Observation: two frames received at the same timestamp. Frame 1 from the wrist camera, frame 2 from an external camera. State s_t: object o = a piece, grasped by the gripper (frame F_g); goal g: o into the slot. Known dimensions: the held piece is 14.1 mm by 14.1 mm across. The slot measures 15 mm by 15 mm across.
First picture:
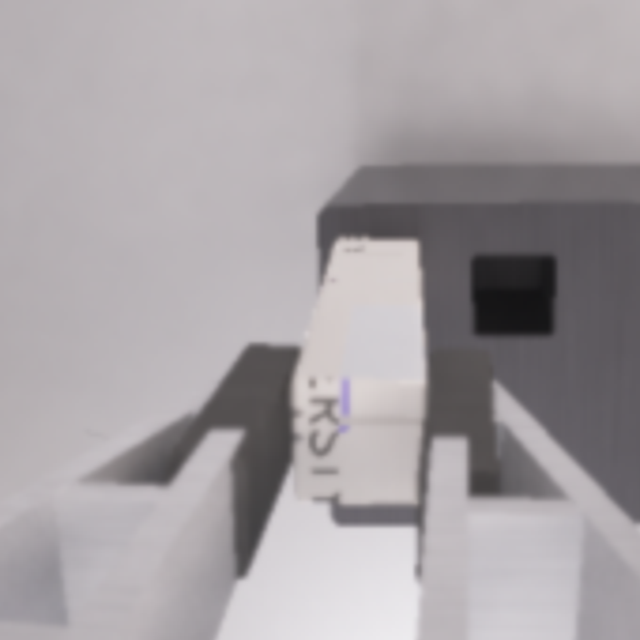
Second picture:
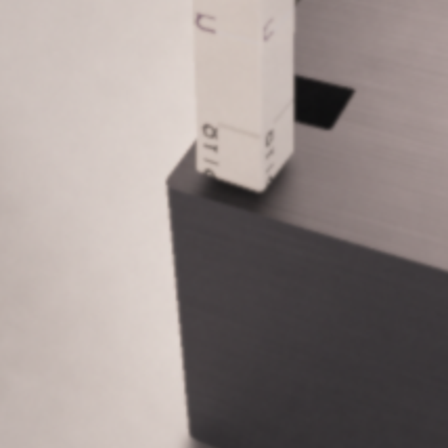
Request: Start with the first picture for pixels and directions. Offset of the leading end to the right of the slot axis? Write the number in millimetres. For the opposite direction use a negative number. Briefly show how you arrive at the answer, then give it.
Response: Leading end at (376, 279), slot at (513, 295)
Gap along the axis ≈ 1.9 mm
Pushed straight in, it lands at (377, 277)
Its miss has a component of 136.8 px to the left
Scale that way ≈ 5.67 px/mm
Offset = 136.8 / 5.67 = 24.1 mm
So: -24.1

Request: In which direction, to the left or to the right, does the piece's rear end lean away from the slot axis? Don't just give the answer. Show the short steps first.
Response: Leading end at (376, 279)
50 mm back along its center line: (367, 359)
If it were straight, that would be at (347, 354)
The difference has a component of 19.6 px to the right
At about 7.5 px/mm, that's 19.6 / 7.5 = 2.6 mm
Its rear end leans asin(2.6 / 50) = 3° that way, so its leading end points to the left
So: Right

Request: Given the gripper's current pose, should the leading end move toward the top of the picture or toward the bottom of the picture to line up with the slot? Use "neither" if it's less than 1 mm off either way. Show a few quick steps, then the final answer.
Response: Leading end at (376, 279), slot at (513, 295)
Gap along the axis ≈ 1.9 mm
Pushed straight in, it lands at (377, 277)
Its miss has a component of 18.1 px toward the top of the picture
Scale that way ≈ 5.54 px/mm
Offset = 18.1 / 5.54 = 3.3 mm
So: Down

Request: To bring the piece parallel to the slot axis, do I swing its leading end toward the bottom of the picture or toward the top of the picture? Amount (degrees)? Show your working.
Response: Leading end at (376, 279)
50 mm back along its center line: (367, 359)
If it were straight, that would be at (347, 354)
The difference has a component of 4.9 px toward the bottom of the picture
At about 7.28 px/mm, that's 4.9 / 7.28 = 0.7 mm
Its rear end leans asin(0.7 / 50) = 1° that way, so its leading end points toward the top of the picture
So: 1° down
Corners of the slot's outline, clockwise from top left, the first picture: (471, 254), (556, 253), (555, 336), (471, 337)
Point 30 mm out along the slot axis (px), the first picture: (522, 337)
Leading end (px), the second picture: (245, 161)
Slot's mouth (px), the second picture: (310, 101)
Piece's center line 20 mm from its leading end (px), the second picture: (244, 73)
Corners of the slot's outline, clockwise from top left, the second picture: (291, 73), (357, 89), (330, 131), (262, 114)
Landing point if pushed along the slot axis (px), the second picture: (245, 168)

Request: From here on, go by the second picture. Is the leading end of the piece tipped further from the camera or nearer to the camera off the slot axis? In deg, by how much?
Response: 2° nearer

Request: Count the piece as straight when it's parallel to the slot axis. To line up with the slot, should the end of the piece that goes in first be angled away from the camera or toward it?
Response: away

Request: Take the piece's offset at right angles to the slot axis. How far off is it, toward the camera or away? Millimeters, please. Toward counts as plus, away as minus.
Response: +20.3 mm

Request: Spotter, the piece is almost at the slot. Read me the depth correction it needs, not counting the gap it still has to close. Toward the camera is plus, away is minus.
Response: -20.3 mm

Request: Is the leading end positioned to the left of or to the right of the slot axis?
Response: Left
